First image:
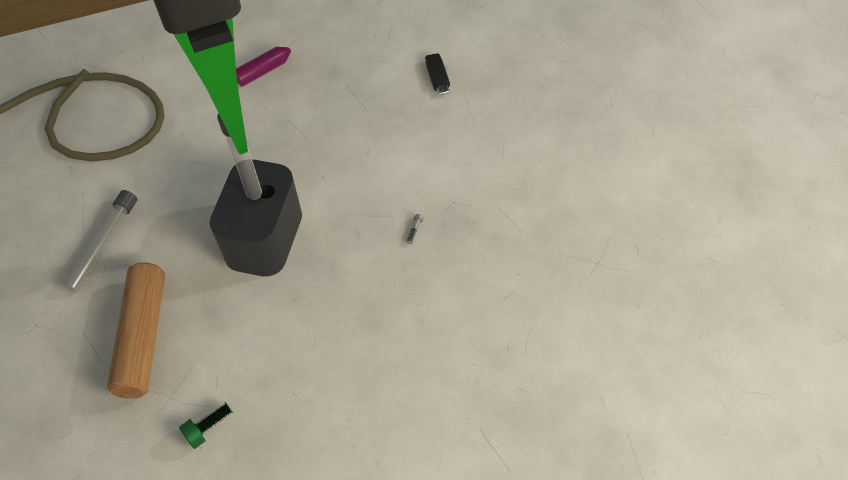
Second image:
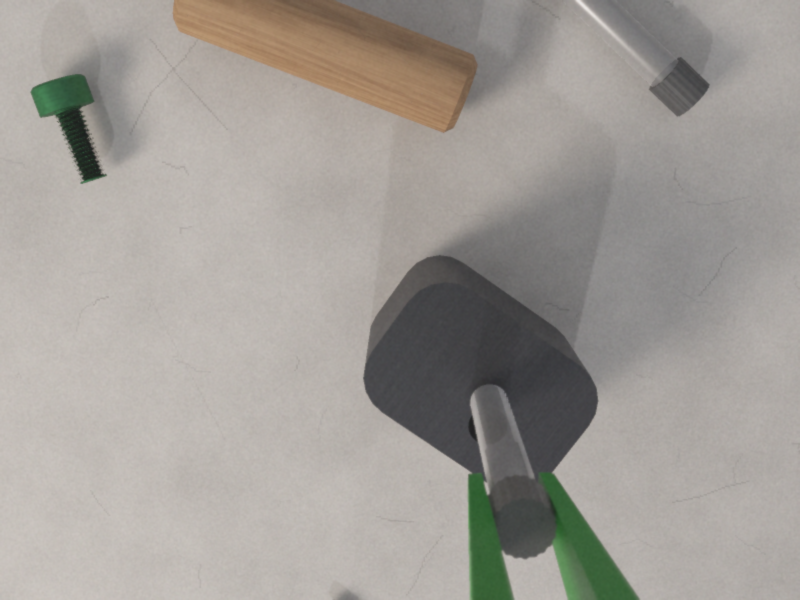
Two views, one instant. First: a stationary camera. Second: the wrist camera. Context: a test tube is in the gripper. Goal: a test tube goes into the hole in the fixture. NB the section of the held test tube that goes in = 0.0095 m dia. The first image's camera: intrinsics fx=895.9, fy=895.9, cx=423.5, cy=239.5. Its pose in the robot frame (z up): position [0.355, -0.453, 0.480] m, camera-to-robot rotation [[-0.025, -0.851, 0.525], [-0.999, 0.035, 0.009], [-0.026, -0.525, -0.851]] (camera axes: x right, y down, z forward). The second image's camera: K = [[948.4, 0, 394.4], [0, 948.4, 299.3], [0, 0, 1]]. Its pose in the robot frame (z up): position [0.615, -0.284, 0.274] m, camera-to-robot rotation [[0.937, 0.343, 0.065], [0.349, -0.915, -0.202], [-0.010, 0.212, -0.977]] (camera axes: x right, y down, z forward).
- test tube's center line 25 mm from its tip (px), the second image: [498, 435]
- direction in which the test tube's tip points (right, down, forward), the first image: [0.03, 0.52, 0.85]
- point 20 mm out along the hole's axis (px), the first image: [260, 171]
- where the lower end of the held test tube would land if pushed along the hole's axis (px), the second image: [488, 399]
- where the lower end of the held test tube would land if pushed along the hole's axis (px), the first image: [254, 195]
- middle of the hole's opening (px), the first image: [266, 191]
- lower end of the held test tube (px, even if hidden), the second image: [488, 401]
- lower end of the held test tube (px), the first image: [254, 193]
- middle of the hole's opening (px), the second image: [487, 425]
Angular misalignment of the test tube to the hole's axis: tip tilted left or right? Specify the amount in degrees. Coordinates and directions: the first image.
0°
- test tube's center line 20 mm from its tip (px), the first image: [247, 174]
